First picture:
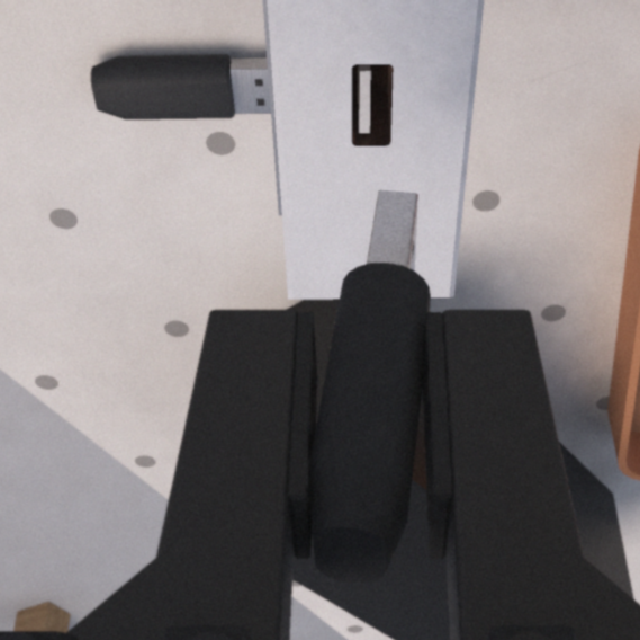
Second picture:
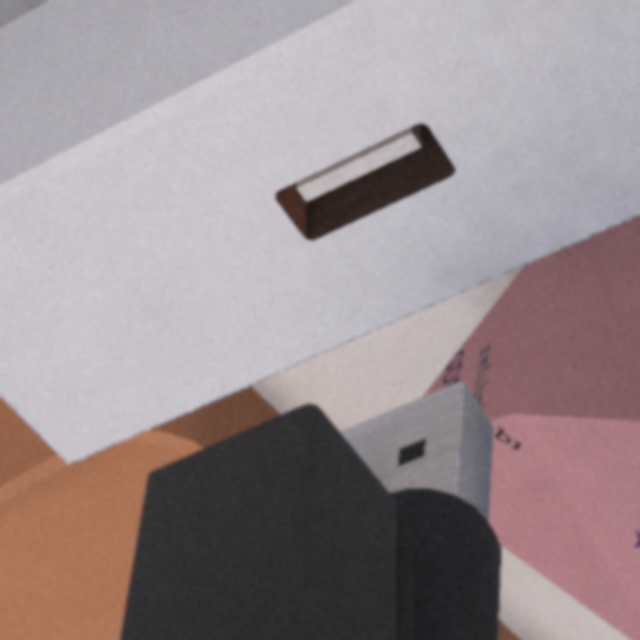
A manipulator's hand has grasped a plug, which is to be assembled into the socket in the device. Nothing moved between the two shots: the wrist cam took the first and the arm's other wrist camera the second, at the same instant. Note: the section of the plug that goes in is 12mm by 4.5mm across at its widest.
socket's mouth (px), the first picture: (371, 106)
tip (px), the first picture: (397, 229)
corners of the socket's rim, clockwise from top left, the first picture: (351, 64), (393, 63), (391, 146), (351, 146)
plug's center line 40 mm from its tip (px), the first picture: (353, 529)
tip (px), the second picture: (398, 436)
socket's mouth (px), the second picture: (364, 183)
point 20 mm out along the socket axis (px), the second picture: (367, 375)
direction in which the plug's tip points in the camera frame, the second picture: [0.07, -0.73, 0.68]
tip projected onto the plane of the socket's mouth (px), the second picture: (392, 198)
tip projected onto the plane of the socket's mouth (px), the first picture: (389, 99)
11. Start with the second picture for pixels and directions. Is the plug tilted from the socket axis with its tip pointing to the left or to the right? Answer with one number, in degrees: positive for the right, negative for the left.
5
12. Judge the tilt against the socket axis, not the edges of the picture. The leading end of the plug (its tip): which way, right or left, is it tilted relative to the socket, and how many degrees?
Right, 5°
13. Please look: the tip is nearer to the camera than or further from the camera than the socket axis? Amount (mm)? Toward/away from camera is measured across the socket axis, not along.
further, 1.4 mm
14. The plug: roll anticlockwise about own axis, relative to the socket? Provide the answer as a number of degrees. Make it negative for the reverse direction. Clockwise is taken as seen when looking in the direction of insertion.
1
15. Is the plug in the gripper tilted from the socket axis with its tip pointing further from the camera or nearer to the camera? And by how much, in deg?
further, 7°
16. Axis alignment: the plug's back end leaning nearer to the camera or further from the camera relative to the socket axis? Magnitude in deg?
nearer, 7°
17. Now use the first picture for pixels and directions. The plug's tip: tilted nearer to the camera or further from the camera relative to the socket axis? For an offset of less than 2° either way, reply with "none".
none
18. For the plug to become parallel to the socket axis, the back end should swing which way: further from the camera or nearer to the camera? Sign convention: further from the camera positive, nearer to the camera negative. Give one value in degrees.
0
